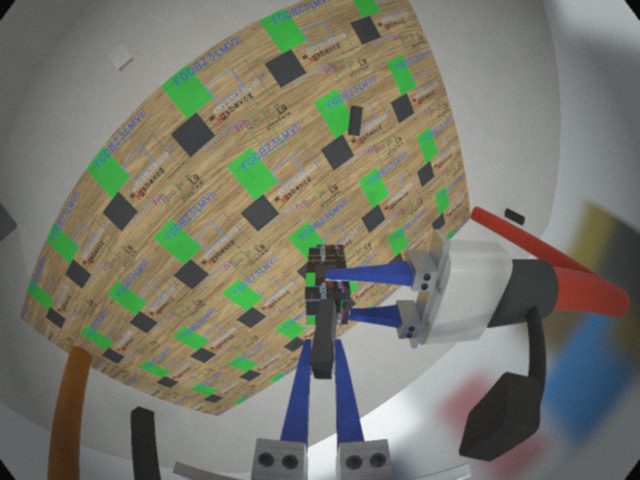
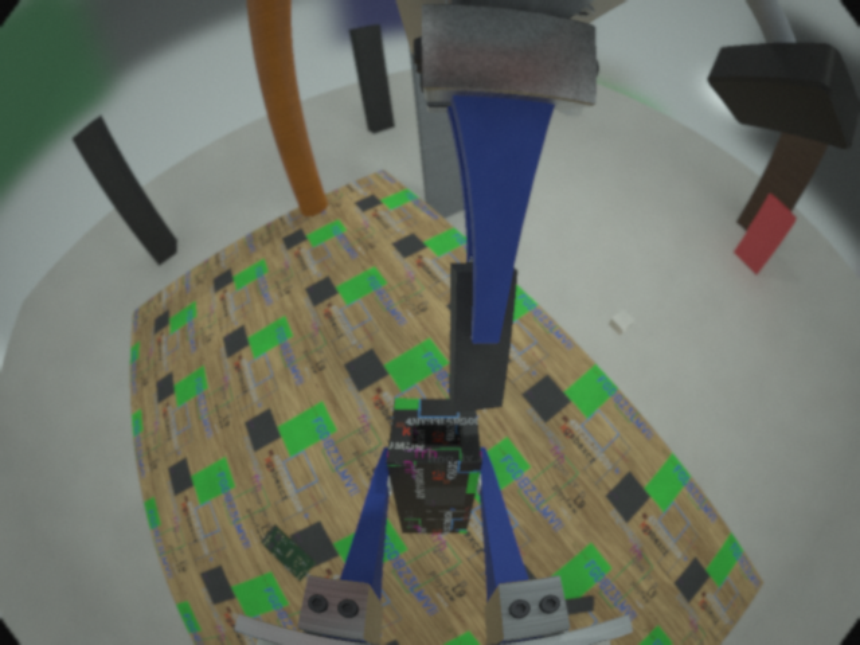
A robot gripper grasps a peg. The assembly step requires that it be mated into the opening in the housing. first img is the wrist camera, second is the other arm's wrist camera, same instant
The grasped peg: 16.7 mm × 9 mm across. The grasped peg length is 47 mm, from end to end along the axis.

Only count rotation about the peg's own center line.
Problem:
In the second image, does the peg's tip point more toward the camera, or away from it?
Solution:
away
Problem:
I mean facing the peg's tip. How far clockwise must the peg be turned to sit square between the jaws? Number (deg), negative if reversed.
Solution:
-8
